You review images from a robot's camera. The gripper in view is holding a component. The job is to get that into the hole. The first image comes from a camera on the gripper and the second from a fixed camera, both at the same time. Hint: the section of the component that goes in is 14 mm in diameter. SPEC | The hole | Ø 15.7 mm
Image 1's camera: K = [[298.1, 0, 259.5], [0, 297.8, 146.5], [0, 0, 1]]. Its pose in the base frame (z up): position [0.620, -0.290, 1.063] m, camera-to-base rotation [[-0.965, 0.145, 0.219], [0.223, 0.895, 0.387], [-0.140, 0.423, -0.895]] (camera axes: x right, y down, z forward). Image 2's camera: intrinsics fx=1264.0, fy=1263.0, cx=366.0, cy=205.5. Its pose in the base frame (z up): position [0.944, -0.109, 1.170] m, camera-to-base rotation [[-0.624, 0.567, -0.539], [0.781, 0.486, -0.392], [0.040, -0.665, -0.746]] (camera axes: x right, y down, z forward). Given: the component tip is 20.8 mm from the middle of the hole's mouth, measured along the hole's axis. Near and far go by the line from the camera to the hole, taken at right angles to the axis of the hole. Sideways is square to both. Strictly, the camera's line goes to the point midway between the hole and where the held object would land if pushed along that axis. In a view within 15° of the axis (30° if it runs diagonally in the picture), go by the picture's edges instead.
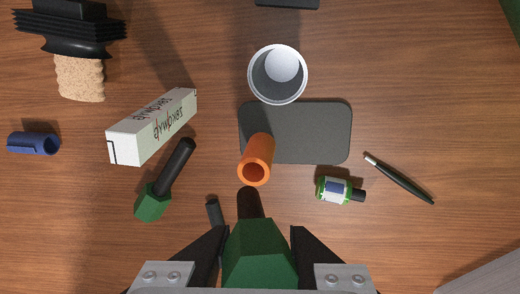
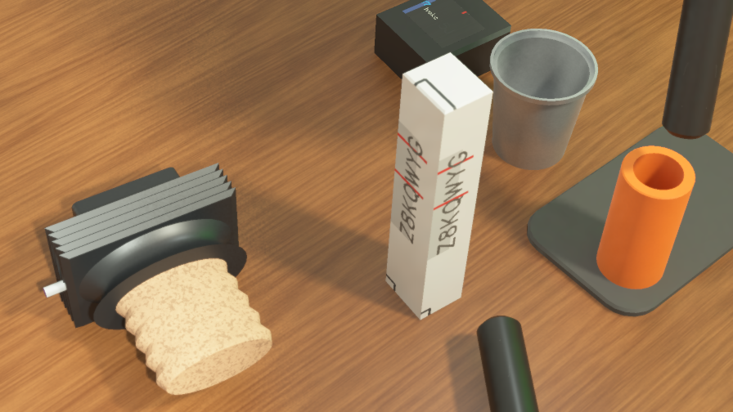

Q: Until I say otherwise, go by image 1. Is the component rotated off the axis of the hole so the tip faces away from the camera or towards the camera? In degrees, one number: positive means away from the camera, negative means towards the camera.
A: 18
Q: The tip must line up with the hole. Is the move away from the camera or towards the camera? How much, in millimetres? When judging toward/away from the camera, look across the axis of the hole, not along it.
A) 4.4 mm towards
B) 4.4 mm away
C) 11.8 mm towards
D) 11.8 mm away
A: A
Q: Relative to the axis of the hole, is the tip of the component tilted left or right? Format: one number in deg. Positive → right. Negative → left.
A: -9
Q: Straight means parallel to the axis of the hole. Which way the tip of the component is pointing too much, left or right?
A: It points too much to the left.
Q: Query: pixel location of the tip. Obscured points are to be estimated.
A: (247, 195)
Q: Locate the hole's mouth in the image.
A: (253, 172)
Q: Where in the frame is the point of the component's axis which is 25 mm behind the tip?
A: (250, 210)
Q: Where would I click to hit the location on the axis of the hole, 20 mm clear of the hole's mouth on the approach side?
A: (248, 188)
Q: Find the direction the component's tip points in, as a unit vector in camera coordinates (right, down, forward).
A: [-0.09, -0.17, 0.98]
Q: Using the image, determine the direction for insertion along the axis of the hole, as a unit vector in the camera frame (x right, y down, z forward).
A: [0.14, -0.42, 0.90]
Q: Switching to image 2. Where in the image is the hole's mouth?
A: (658, 171)
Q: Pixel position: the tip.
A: (684, 132)
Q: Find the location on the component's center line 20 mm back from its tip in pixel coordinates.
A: (696, 68)
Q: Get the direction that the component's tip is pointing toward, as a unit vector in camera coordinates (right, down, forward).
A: [-0.05, 0.88, 0.47]
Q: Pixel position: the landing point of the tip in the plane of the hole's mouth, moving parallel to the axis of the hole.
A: (669, 180)
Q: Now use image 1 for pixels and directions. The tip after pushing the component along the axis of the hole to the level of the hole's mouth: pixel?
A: (253, 178)
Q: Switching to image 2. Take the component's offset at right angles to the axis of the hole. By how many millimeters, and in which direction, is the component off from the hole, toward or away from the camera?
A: 2.4 mm toward the camera
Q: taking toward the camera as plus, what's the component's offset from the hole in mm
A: +2.4 mm
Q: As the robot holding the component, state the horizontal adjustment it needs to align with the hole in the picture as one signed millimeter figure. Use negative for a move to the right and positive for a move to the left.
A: +3.9 mm
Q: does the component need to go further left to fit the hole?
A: yes
